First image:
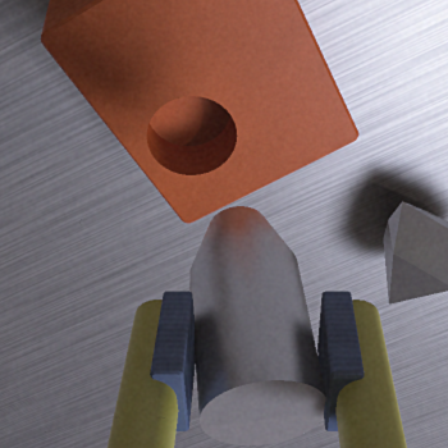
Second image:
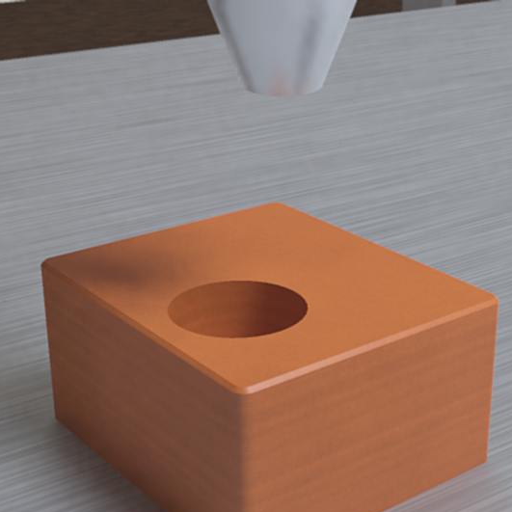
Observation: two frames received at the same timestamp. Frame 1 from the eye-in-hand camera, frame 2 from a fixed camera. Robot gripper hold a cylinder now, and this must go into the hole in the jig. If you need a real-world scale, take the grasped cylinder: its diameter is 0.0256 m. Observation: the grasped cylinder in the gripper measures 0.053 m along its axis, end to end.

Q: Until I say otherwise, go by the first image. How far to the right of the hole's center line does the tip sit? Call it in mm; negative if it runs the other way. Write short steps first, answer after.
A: Tip at x=237, y=227, hole at x=192, y=137
Gap along the axis ≈ 43.0 mm
Pushed straight in, it lands at x=221, y=136
Its miss has a component of 28.9 px to the right
Scale that way ≈ 3.39 px/mm
Offset = 28.9 / 3.39 = 8.5 mm
Answer: 8.5

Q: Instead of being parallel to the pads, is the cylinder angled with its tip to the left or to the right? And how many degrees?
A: left, 7°

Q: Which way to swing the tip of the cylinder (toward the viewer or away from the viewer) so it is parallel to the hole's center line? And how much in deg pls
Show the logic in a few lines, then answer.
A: Tip at x=237, y=227
50 mm back along its center line: x=262, y=403
If it were straight, that would be at x=266, y=388
The difference has a component of 15.8 px away from the viewer
At about 3.03 px/mm, that's 15.8 / 3.03 = 5.2 mm
Its back end leans asin(5.2 / 50) = 6° that way, so its tip points toward the viewer
Answer: away, 6°

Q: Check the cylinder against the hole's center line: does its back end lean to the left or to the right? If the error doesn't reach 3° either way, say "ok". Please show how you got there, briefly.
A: Tip at x=237, y=227
50 mm back along its center line: x=262, y=403
If it were straight, that would be at x=266, y=388
The difference has a component of 5.4 px to the left
At about 5.07 px/mm, that's 5.4 / 5.07 = 1.1 mm
Its back end leans asin(1.1 / 50) = 1° that way, so its tip points to the right
Answer: ok

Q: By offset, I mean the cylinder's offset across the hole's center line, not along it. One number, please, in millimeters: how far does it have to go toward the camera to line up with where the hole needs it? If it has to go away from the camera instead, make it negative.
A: +1.1 mm

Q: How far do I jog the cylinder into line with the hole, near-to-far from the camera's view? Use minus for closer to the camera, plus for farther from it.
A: -1.1 mm
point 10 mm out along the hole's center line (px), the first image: x=194, y=156
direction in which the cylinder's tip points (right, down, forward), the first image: [-0.12, -0.76, 0.64]
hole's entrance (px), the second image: x=238, y=307
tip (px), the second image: x=281, y=82
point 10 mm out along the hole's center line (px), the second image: x=236, y=258
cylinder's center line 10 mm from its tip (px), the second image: x=281, y=26
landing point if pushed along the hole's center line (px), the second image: x=283, y=305

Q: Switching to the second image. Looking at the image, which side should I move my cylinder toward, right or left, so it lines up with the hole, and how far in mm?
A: Left, 8.6 mm

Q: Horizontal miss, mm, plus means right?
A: 8.6 mm

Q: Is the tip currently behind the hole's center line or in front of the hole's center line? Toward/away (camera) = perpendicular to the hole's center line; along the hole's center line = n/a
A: behind

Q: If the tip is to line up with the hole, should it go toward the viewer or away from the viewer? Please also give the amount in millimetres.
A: toward, 0.9 mm
